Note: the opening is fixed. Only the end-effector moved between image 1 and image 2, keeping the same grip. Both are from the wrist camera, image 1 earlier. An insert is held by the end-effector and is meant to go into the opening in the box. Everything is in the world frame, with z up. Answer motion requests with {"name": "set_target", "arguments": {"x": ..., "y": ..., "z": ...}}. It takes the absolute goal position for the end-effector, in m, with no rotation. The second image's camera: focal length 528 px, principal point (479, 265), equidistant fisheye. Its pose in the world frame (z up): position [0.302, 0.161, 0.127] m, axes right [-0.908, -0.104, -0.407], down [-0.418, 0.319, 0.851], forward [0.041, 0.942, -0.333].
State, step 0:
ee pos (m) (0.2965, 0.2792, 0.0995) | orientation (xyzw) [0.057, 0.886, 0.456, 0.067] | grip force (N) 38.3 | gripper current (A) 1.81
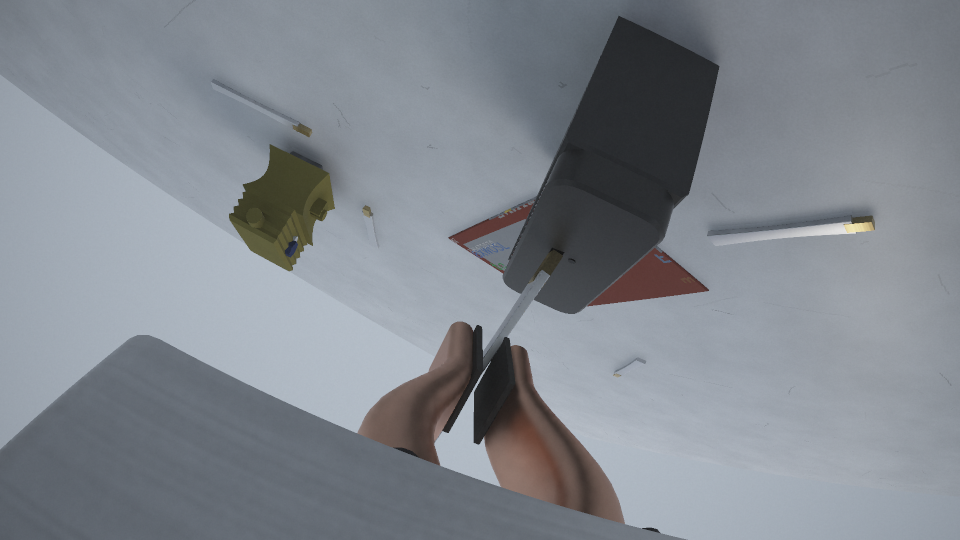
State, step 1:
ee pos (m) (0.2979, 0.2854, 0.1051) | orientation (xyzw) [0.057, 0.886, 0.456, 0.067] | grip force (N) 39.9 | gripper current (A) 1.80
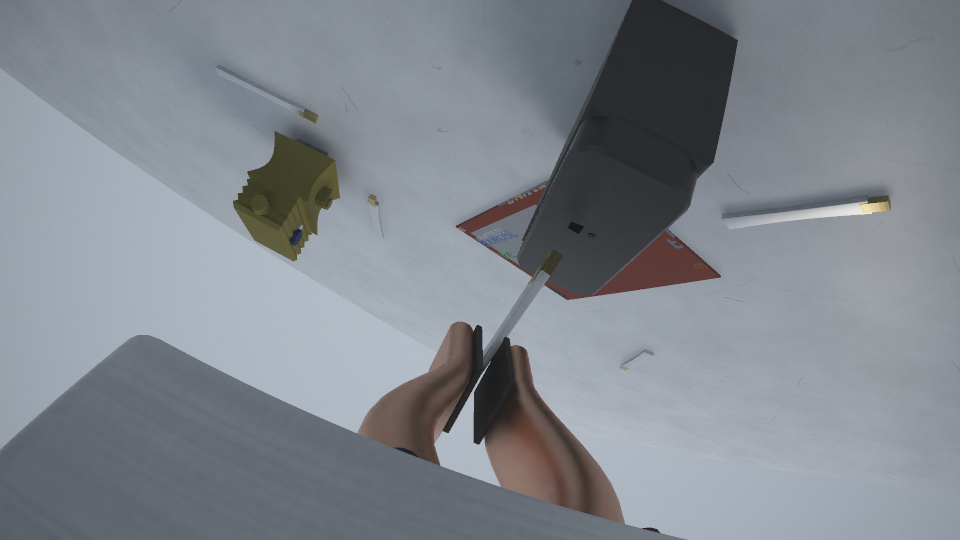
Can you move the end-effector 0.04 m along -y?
{"name": "set_target", "arguments": {"x": 0.2979, "y": 0.2454, "z": 0.1051}}
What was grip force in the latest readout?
39.9 N
